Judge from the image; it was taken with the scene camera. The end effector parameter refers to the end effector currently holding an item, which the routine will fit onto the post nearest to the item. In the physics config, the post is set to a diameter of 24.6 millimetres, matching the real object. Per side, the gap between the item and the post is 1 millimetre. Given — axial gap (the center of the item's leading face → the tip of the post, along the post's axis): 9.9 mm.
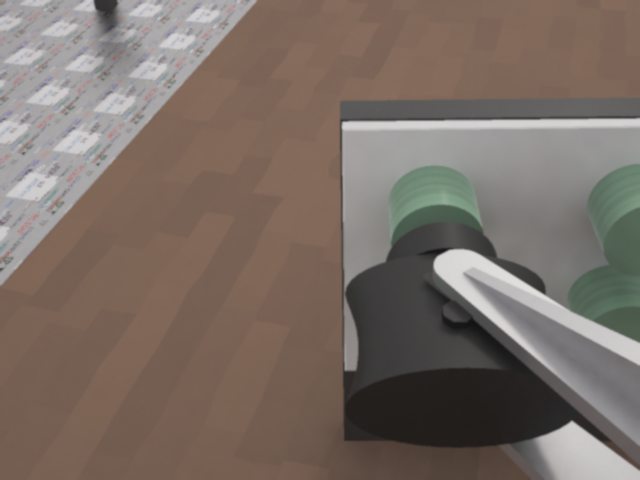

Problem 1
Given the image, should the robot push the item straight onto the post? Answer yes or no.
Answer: Yes. It's lined up and straight, so slide it straight on.
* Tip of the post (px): [437, 242]
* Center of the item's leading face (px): [440, 266]
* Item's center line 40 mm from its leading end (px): [458, 383]
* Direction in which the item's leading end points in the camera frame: [0.02, -0.61, 0.79]
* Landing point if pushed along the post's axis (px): [437, 242]
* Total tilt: 0 degrees
